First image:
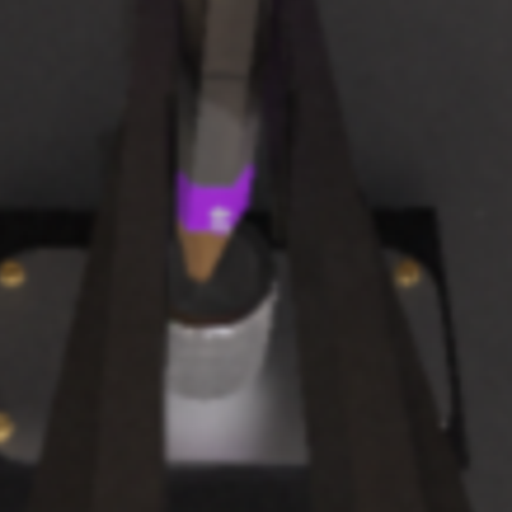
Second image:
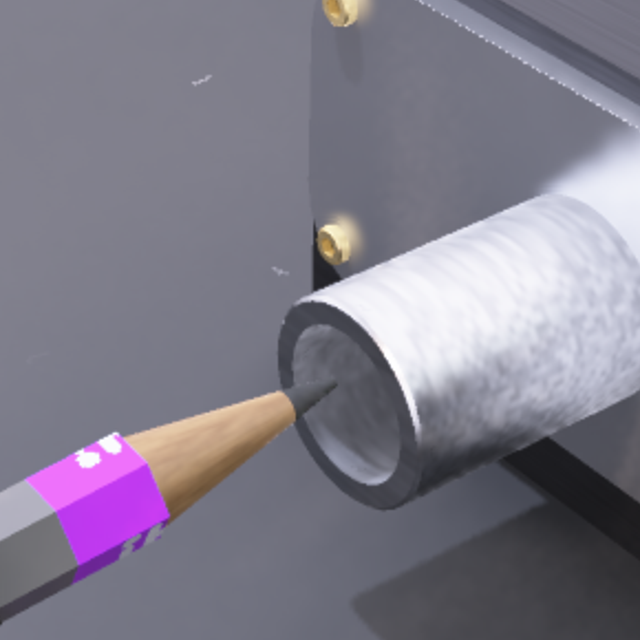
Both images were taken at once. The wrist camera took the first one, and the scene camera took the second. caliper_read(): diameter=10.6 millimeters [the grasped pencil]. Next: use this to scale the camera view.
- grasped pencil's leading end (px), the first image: [197, 290]
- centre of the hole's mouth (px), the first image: [207, 270]
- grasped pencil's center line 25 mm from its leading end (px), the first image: [208, 189]
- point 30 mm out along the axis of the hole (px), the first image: [211, 168]
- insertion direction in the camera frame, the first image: [0.00, 0.67, 0.74]
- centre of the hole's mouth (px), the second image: [345, 405]
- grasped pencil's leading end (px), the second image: [333, 381]
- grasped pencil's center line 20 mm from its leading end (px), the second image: [154, 476]
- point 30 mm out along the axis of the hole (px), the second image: [83, 524]
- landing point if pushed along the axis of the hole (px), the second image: [357, 371]
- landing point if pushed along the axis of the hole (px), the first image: [197, 298]
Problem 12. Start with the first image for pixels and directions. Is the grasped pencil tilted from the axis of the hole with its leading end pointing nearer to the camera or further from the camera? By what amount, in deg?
8 degrees nearer
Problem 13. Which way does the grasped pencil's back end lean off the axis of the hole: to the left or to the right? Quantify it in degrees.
3 degrees right
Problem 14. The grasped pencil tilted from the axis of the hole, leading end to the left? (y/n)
yes
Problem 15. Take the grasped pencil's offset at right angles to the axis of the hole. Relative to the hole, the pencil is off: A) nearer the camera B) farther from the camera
A
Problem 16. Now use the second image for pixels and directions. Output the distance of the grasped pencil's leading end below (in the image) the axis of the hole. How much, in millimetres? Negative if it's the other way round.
-2.4
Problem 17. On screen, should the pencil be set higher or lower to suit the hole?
lower
